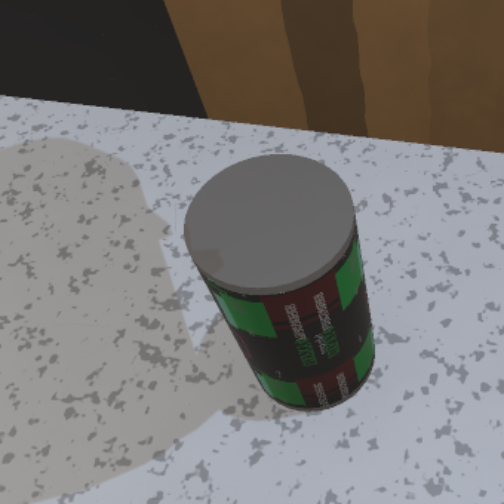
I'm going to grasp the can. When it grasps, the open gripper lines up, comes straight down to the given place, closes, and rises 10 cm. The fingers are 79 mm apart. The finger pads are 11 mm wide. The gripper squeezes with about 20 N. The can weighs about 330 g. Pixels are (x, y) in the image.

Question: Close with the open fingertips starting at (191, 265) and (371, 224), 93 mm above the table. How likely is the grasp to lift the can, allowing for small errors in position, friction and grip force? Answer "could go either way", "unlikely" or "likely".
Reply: likely
